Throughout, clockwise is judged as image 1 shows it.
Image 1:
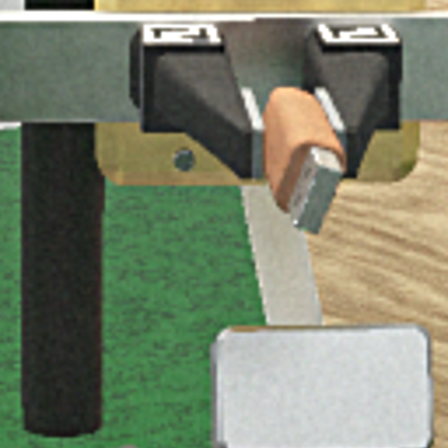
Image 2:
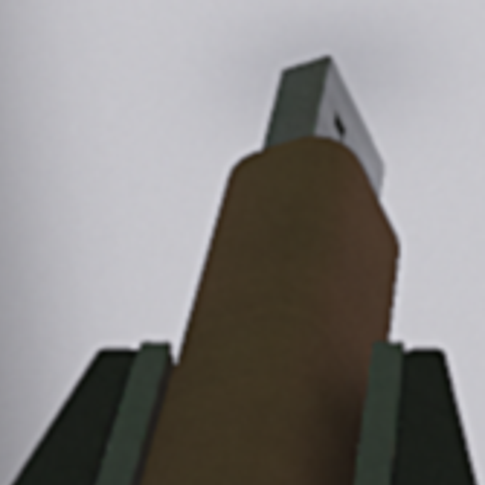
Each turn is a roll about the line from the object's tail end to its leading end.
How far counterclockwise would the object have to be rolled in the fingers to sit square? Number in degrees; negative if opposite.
20

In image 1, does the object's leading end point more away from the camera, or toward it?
Toward

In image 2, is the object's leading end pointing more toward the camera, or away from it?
Away
